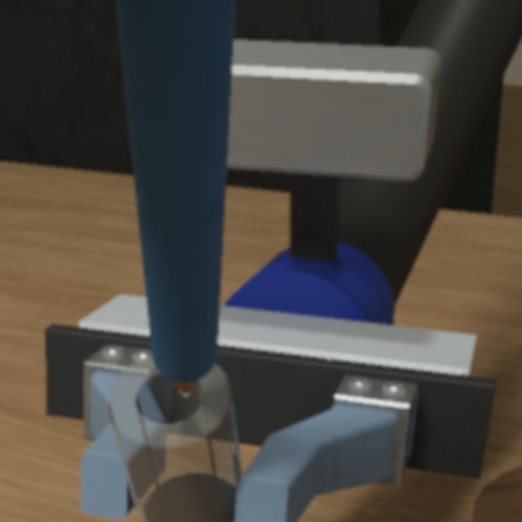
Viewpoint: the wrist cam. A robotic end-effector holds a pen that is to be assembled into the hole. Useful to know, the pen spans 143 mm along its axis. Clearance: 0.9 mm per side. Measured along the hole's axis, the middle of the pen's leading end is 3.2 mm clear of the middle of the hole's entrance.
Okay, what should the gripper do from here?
Swing the pen's back end 3 degrees to the left and 21 degrees further from the camera, pivoting on its leading end. Move the pen 3.0 mm to the left and 2.8 mm further from the camera. Then push it straight in.

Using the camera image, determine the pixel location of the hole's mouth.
[169, 397]

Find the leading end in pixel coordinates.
[185, 394]

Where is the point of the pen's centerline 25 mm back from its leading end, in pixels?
[184, 339]

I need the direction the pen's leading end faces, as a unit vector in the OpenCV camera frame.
[0.03, 0.26, 0.97]

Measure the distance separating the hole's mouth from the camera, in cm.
19.9 cm

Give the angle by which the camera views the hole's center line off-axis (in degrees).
40

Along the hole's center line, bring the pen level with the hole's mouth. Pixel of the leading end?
[187, 405]

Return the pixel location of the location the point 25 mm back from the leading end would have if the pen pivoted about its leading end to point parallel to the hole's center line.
[167, 294]

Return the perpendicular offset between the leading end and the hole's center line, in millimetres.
4.1
